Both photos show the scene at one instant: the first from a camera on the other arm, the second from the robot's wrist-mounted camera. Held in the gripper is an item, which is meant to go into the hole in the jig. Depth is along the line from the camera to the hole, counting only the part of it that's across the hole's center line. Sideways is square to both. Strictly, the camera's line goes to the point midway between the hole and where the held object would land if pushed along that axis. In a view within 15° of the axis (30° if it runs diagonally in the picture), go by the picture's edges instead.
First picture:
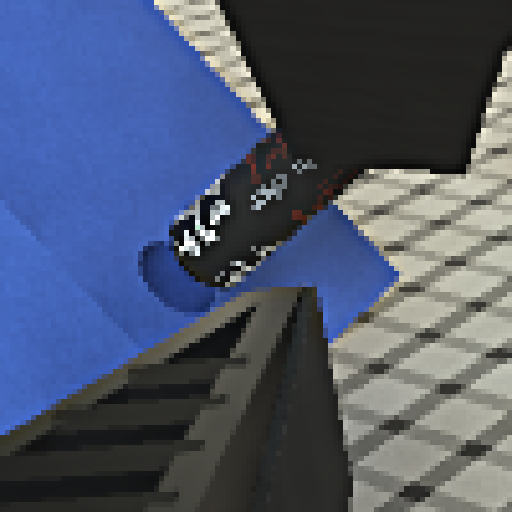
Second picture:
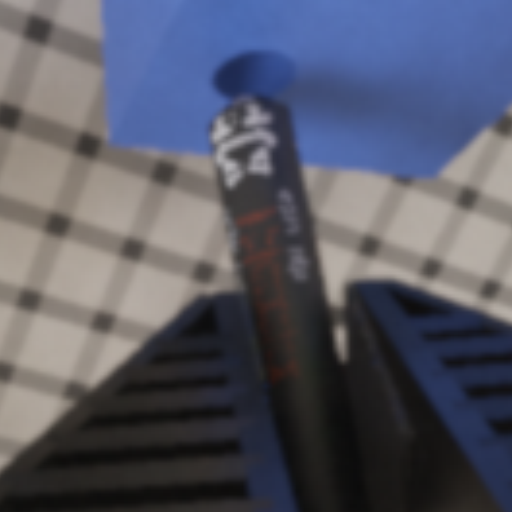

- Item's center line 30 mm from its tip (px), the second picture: [302, 398]
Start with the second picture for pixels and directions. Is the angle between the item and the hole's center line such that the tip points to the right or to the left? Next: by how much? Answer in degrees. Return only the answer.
Left, 4°
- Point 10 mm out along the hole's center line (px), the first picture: [235, 219]
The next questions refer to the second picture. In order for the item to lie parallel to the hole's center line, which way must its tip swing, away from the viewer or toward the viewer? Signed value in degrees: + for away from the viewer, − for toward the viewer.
5
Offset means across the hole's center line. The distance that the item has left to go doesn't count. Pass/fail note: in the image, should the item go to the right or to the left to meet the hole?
To the right
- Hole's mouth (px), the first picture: [177, 278]
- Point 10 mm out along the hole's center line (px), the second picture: [264, 161]
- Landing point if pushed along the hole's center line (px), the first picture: [173, 283]
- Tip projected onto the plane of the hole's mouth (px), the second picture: [243, 76]
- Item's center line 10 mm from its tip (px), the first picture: [264, 199]
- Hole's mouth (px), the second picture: [254, 76]
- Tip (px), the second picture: [247, 111]
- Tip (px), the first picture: [197, 259]
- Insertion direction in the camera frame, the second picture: [-0.05, -0.94, 0.34]
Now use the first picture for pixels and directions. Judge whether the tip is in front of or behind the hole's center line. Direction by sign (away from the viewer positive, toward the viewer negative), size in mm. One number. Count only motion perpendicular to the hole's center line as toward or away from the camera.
-1.1
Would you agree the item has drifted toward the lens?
Yes
